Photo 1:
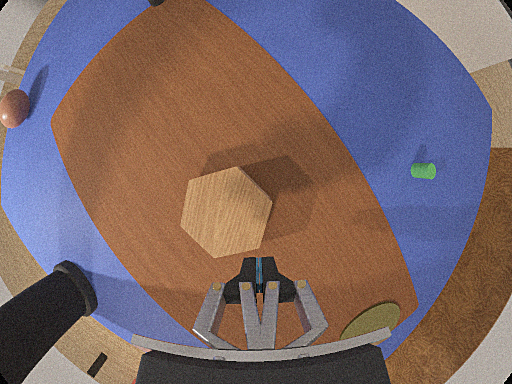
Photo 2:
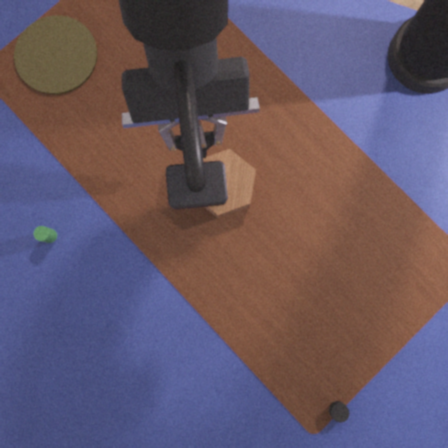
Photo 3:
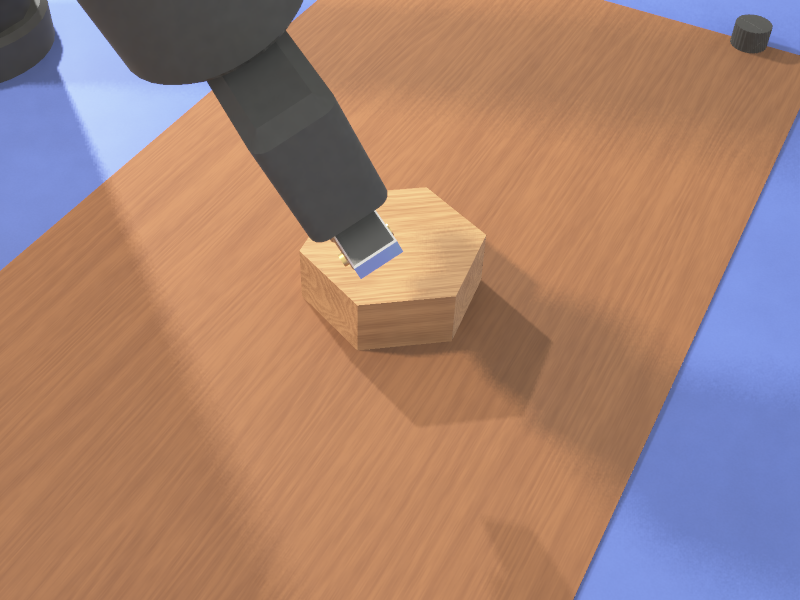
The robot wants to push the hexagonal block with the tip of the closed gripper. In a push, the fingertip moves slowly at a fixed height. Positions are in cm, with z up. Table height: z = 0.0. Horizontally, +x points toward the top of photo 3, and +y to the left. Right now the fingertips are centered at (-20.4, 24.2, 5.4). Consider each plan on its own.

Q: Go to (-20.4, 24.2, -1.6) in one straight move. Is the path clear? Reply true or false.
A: false

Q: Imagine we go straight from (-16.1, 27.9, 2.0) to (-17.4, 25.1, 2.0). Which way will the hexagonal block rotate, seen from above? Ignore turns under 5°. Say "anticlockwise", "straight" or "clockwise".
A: anticlockwise

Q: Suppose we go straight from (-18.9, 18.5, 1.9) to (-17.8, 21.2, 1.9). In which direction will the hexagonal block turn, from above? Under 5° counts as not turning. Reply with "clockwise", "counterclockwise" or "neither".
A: neither
